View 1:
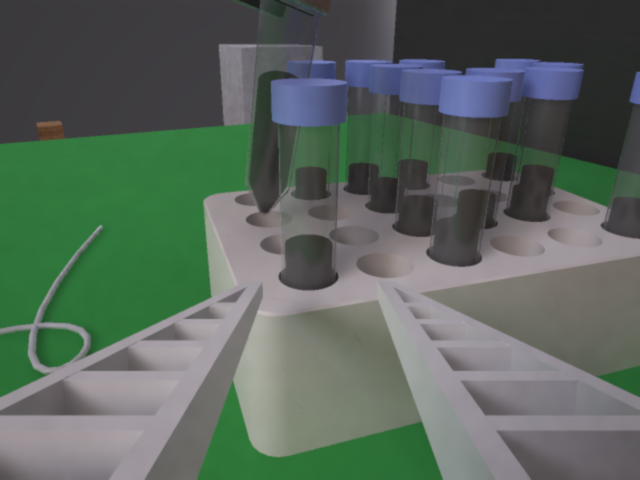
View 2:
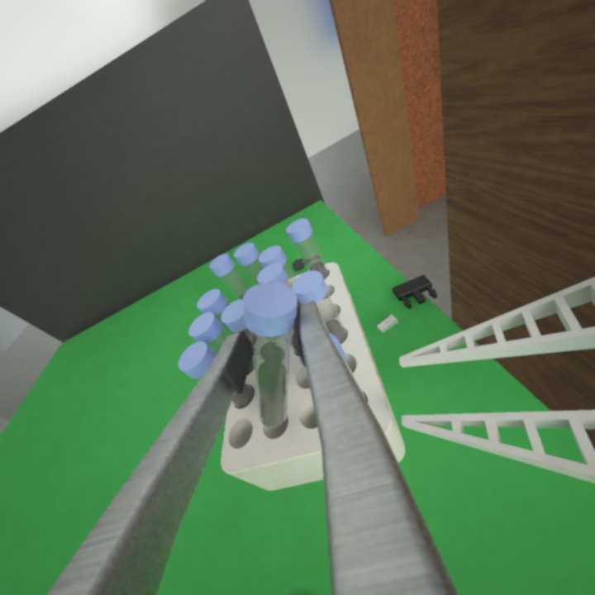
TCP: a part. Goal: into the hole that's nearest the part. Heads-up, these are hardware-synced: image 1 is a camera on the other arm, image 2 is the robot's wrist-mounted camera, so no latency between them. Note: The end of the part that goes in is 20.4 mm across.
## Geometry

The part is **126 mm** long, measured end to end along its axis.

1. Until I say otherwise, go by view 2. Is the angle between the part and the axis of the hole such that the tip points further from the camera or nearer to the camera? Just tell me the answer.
Further
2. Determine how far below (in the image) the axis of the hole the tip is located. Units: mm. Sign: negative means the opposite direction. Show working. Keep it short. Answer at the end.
Tip at (273, 424), hole at (275, 423)
Gap along the axis ≈ 4.3 mm
Pushed straight in, it lands at (275, 426)
Its miss has a component of 2.0 px toward the bottom of the picture
Scale that way ≈ 1.41 px/mm
Offset = 2.0 / 1.41 = 1.4 mm
Answer: 1.4
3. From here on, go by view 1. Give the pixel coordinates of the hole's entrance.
(269, 218)
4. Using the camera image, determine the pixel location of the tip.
(264, 211)
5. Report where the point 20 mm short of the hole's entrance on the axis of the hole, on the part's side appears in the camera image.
(267, 179)
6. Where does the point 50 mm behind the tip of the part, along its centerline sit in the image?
(275, 125)
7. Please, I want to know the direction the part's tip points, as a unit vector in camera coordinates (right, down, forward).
[-0.17, 0.65, 0.74]
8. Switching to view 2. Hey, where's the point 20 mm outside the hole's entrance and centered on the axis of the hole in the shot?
(262, 413)
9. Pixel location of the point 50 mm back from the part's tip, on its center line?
(272, 389)
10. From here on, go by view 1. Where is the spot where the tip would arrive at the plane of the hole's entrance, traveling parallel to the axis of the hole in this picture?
(264, 219)
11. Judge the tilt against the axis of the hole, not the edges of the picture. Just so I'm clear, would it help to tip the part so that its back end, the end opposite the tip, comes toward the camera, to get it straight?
No
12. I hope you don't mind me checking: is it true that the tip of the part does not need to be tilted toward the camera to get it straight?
No
